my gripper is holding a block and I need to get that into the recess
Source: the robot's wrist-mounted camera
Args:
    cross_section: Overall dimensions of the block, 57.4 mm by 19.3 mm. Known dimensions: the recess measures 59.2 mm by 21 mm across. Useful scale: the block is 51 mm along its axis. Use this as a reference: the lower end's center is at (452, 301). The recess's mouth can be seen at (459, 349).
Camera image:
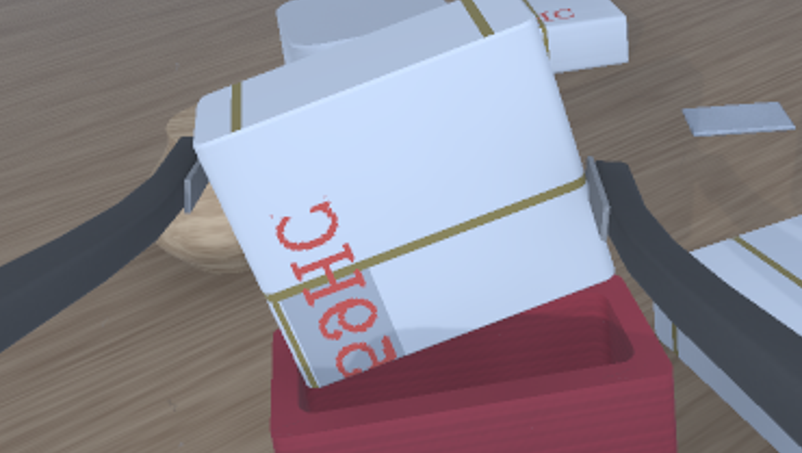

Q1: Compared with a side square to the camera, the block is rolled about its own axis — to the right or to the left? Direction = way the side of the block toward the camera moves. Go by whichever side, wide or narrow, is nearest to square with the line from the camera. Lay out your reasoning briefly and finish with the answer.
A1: Across its lower end, its midline runs from (307, 356) to (597, 247)
Square to the camera, that would run from (308, 360) to (595, 243)
So it's rolled about 2° to the left
Answer: left

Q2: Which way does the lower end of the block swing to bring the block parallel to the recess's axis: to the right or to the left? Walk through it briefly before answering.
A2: Lower end at (452, 301)
50 mm back along its center line: (360, 67)
If it were straight, that would be at (419, 45)
The difference has a component of 61.1 px to the left
At about 6.05 px/mm, that's 61.1 / 6.05 = 10.1 mm
Its rear end leans asin(10.1 / 50) = 12° that way, so its lower end points to the right
Answer: left

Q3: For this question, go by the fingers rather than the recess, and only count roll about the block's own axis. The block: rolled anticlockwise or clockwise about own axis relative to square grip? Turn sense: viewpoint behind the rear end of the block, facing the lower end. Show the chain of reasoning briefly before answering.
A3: Across its lower end, its midline runs from (307, 356) to (597, 247)
Square in the fingers, that would run from (309, 332) to (606, 268)
So it's rolled about 13° anticlockwise
Answer: anticlockwise

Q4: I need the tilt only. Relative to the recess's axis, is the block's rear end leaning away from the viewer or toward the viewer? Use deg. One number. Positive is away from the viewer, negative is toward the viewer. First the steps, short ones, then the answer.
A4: If it were straight, the block would be seen about 56° from end-on
It's seen about 52° from end-on
Its rear end leans 56 - 52 = 4° toward the viewer, so its lower end points away from the viewer
Answer: -4

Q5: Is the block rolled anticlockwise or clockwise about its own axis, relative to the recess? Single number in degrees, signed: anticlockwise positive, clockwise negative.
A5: 2

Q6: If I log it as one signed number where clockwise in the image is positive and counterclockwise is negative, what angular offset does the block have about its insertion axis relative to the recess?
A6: -2°

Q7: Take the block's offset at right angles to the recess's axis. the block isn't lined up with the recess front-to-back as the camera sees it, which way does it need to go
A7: forward, toward the camera

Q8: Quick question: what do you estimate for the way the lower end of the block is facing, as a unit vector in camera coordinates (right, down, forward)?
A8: [0.33, 0.88, 0.35]

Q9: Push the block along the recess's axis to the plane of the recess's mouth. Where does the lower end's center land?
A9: (457, 337)
